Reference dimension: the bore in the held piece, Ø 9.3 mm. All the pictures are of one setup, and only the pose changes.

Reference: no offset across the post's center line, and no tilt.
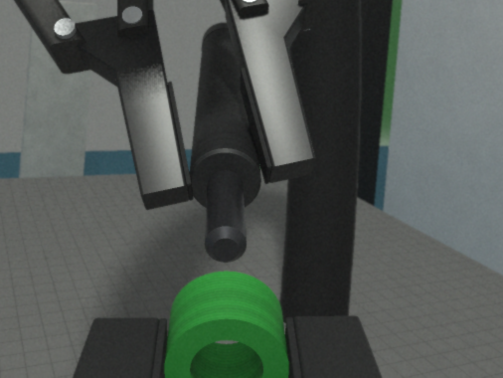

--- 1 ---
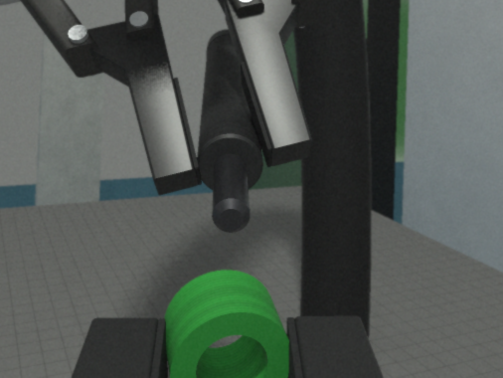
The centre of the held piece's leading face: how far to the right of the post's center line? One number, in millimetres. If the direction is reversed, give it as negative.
-2.0
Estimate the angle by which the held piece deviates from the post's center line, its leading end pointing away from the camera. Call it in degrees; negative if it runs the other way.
2
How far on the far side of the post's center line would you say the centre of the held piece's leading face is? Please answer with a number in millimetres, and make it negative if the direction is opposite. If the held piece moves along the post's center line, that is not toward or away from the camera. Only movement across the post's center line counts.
-0.1
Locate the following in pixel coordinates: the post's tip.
x=231, y=219
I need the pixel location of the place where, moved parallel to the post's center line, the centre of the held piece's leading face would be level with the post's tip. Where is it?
x=220, y=219
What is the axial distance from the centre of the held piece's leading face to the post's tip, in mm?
25.0

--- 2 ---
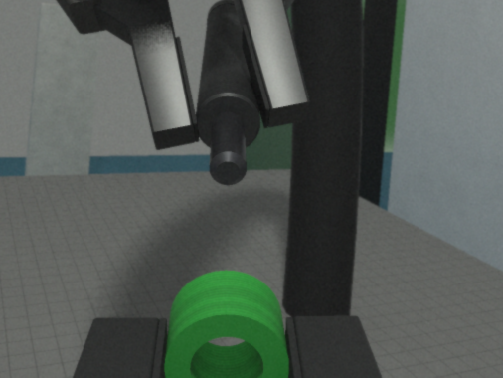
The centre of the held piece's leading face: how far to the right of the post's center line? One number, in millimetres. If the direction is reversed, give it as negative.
-0.3
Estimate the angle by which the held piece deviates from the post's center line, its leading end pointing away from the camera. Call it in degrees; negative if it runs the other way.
2
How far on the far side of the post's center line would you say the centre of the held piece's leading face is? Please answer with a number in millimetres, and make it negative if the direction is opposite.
6.5
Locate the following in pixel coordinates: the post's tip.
x=227, y=172
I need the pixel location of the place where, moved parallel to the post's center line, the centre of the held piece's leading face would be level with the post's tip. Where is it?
x=226, y=202
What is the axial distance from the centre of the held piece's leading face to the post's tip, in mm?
29.0

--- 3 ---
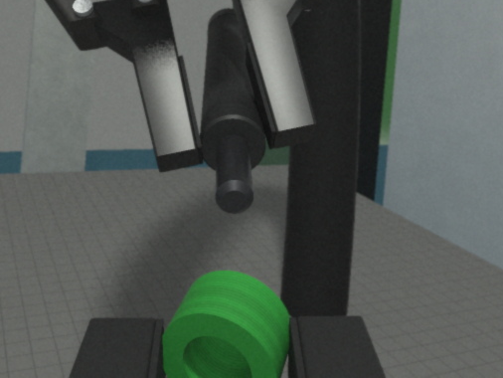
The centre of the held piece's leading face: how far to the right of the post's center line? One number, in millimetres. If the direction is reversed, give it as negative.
-0.1
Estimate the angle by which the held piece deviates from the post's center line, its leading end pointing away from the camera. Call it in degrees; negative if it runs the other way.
2
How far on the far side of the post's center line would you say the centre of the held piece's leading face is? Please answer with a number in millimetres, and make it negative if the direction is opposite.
2.2
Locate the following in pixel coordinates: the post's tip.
x=234, y=201
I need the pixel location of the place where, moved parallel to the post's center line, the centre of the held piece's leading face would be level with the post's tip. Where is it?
x=234, y=211
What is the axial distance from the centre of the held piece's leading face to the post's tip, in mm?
25.8

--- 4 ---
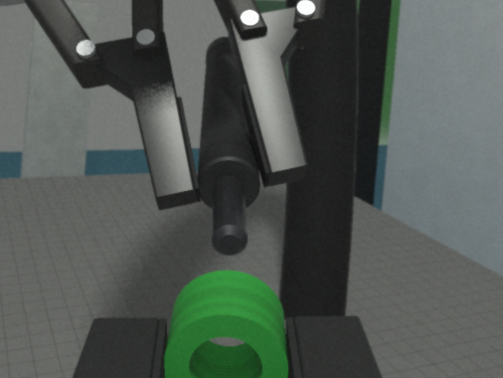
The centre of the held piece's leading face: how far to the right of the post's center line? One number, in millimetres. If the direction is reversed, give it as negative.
-0.4
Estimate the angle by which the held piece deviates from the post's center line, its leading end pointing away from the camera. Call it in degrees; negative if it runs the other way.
3
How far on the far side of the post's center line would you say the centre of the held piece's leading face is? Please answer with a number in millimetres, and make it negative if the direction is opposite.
-9.6
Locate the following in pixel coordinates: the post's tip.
x=229, y=244
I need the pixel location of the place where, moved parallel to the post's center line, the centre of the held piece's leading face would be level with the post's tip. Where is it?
x=226, y=200
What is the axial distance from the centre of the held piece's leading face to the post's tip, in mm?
29.1

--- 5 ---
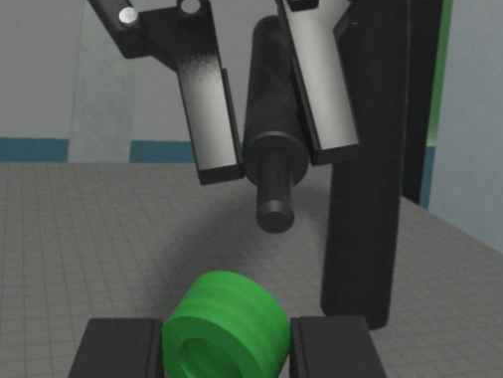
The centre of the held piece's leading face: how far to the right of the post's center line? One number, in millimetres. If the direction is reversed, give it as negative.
-5.1
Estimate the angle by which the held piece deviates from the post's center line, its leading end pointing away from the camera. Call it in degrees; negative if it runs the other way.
-3
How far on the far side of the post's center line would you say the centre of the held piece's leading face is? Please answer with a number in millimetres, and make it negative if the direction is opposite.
-1.4
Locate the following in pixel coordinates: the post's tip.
x=275, y=221
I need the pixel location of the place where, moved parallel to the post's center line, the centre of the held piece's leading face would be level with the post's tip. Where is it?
x=246, y=213
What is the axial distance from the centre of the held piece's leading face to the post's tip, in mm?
24.6
